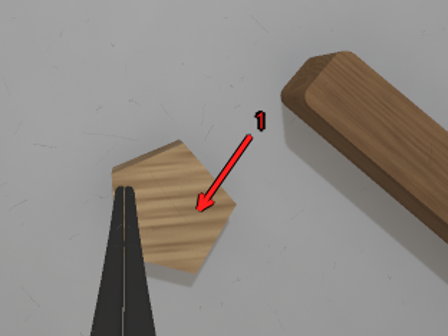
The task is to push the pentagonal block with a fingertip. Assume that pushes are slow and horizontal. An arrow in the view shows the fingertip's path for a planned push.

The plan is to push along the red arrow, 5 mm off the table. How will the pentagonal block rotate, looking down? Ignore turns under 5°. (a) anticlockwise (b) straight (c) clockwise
c

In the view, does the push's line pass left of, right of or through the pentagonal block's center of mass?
Right of it

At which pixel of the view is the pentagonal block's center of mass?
[167, 204]

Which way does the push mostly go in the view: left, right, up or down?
down
